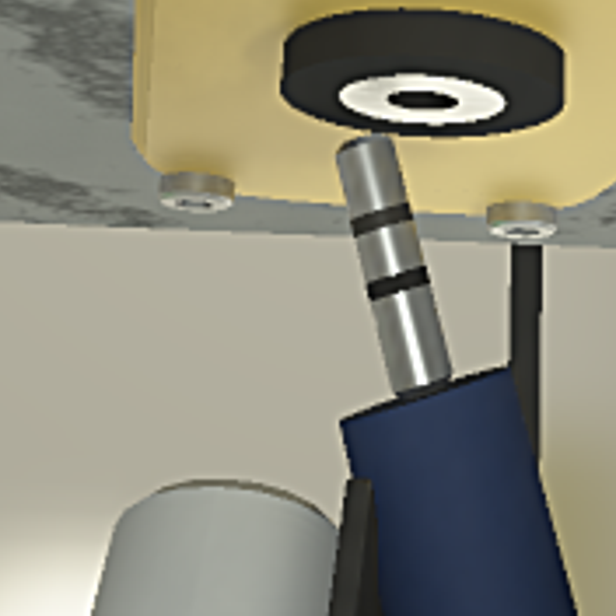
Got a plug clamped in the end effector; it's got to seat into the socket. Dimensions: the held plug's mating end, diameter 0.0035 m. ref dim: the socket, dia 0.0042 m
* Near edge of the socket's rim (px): (423, 89)
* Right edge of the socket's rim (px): (458, 102)
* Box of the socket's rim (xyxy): [386, 89, 458, 110]
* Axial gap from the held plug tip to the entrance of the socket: 1.9 mm
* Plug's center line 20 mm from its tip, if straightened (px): (329, 534)
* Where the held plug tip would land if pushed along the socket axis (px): (364, 106)
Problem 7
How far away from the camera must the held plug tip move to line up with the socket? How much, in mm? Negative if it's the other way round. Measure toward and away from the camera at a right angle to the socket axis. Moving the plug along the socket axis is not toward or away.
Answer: -2.0
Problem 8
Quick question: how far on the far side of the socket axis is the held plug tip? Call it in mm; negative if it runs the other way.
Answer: 2.0
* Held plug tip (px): (361, 138)
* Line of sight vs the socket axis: 74°
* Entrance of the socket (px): (422, 100)
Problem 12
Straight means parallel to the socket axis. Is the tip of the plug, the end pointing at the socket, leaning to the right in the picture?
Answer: No
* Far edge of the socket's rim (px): (421, 109)
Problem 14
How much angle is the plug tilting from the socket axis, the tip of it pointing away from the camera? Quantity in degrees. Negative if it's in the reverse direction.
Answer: -7
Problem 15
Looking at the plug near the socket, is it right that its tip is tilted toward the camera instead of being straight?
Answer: Yes
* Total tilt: 20°
